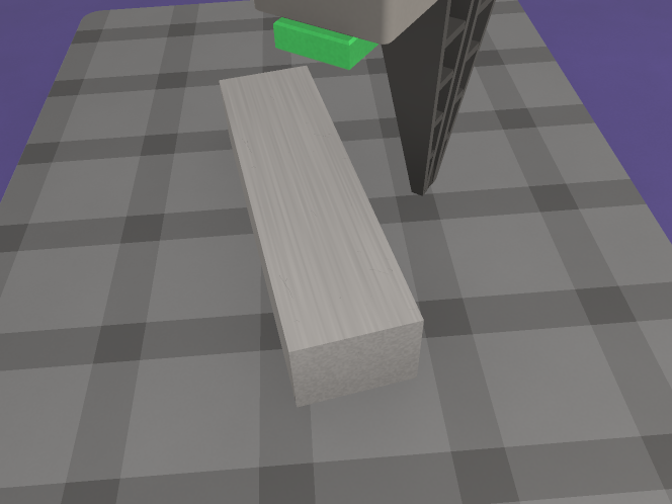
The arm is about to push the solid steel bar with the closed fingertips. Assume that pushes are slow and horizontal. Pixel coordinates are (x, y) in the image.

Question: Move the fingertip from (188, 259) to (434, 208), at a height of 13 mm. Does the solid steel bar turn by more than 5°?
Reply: Yes.
